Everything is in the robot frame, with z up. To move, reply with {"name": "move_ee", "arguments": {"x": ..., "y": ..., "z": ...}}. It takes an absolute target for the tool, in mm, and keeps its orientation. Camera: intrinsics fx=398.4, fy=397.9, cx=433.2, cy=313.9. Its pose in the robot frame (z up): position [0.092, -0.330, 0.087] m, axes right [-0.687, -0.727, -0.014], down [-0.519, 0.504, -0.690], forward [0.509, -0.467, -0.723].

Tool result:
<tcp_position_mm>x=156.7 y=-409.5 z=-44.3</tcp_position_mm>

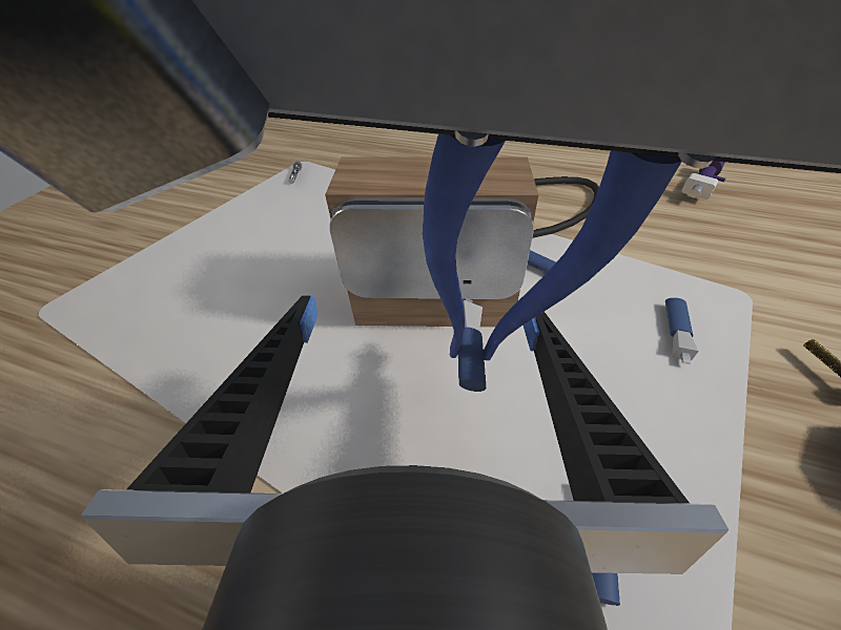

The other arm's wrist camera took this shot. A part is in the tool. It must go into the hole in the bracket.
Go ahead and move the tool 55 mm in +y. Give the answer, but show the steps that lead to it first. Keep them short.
Now at x=156.7 y=-409.5 z=-44.3
Move by x=0.0 y=55.0 z=0.0
x: 156.7 + 0.0 = 156.7
y: -409.5 + 55.0 = -354.5
z: -44.3 + 0.0 = -44.3
Answer: {"name": "move_ee", "arguments": {"x": 156.7, "y": -354.5, "z": -44.3}}

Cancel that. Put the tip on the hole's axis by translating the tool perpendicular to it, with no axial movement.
{"name": "move_ee", "arguments": {"x": 156.7, "y": -409.5, "z": -45.6}}
